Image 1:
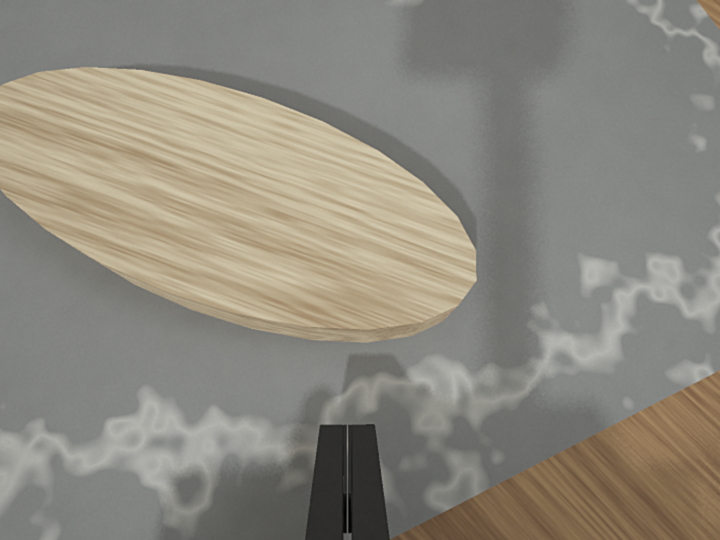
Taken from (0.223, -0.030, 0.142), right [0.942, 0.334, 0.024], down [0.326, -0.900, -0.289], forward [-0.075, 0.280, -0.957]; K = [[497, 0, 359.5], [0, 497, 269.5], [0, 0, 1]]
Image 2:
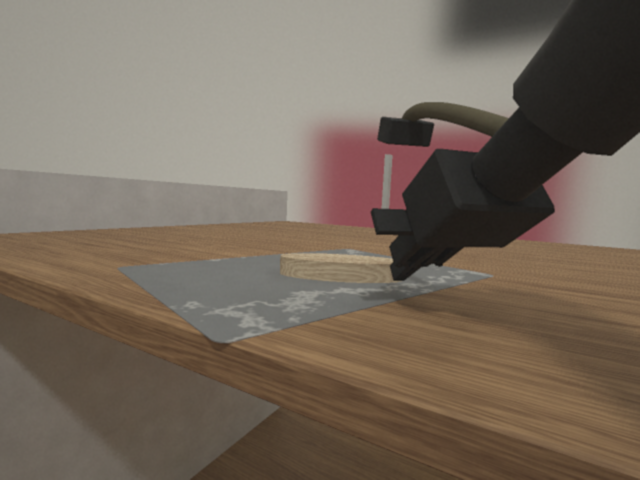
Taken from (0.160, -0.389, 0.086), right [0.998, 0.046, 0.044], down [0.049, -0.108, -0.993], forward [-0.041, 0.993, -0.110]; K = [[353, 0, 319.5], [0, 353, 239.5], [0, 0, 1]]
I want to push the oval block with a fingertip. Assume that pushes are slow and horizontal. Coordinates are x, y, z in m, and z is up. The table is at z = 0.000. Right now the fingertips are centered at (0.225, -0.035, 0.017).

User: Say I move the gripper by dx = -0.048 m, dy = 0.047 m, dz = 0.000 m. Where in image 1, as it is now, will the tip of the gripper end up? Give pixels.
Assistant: (239, 211)

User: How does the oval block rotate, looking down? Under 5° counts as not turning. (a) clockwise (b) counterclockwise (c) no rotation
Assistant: b
